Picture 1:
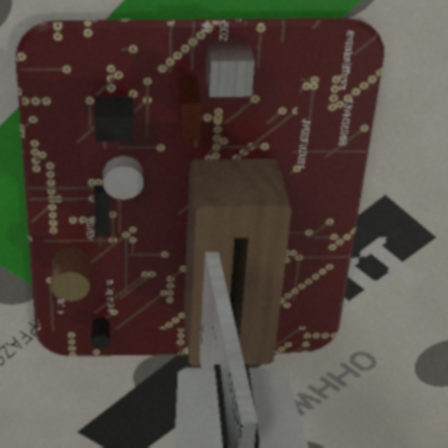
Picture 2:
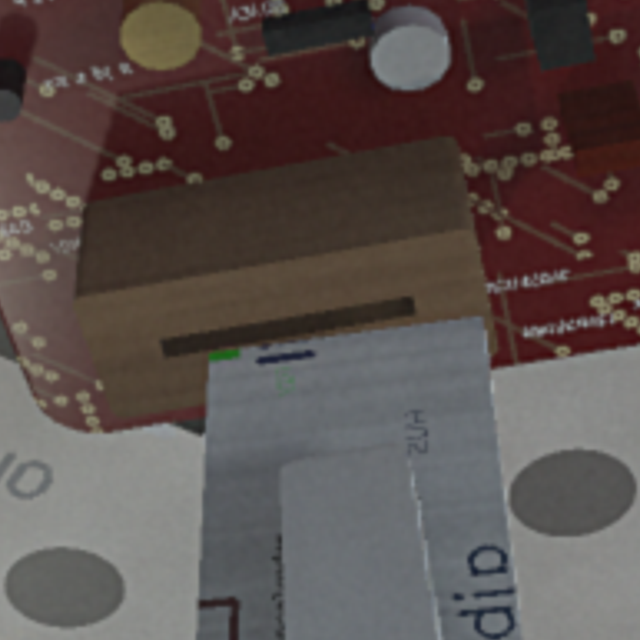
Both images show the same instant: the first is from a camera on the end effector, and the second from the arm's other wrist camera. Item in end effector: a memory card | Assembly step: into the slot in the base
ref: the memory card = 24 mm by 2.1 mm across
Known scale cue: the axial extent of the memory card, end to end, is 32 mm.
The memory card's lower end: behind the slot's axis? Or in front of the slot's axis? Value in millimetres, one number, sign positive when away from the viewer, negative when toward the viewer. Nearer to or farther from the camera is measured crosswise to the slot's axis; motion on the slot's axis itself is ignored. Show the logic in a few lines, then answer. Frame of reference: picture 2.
Picture 2: leading end at [346, 341], slot at [287, 327]
Picture 1: leading end at [207, 304], slot at [237, 290]
Let g be the gap along the axis, d the offset away from picture 2's camera, and s the offset to the right in picture 2
s ≈ 5.2 mm
In picture 2 it looks 1.4 mm out along the axis: 0.69 g + 0.72 d - 0.02 s = 1.4
In picture 1 it looks -5.2 mm across the axis (right is positive): 0.94 d + 0.33 s = -5.2
Solving: g = 9.9 mm, d = -7.4 mm
So: -7.4
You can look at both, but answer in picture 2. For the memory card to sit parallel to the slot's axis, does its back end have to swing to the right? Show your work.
Leading end at [346, 341]
10 mm back along its center line: [349, 433]
If it were straight, that would be at [354, 428]
The difference has a component of 5.0 px to the left
At about 12.18 px/mm, that's 5.0 / 12.18 = 0.4 mm
Its back end leans asin(0.4 / 10) = 2° that way, so its leading end points to the right
So: yes
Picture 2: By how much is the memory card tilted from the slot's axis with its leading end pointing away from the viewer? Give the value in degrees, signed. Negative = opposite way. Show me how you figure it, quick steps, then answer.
If it were straight, the memory card would be seen about 44° from end-on
It's seen about 48° from end-on
Its back end leans 48 - 44 = 4° away from the viewer, so its leading end points toward the viewer
So: -4
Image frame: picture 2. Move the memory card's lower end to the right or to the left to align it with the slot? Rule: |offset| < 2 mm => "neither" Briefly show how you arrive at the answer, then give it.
Leading end at [346, 341], slot at [287, 327]
Gap along the axis ≈ 9.8 mm
Pushed straight in, it lands at [338, 265]
Its miss has a component of 56.3 px to the right
Scale that way ≈ 10.75 px/mm
Offset = 56.3 / 10.75 = 5.2 mm
So: left
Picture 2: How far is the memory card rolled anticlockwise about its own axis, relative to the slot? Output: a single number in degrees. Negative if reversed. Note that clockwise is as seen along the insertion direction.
0
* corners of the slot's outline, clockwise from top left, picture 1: [234, 237], [248, 237], [239, 339], [226, 339]
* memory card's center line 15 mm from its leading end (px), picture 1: [222, 377]
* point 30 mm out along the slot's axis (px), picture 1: [261, 428]
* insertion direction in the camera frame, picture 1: [-0.02, -0.52, 0.85]
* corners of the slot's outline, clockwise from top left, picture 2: [158, 339], [412, 295], [417, 315], [165, 358]
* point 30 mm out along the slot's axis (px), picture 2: [301, 593]
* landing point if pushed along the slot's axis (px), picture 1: [202, 264]
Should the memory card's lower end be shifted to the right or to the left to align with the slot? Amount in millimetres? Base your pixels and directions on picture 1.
right, 5.3 mm
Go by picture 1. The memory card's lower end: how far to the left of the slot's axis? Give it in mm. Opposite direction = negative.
5.3
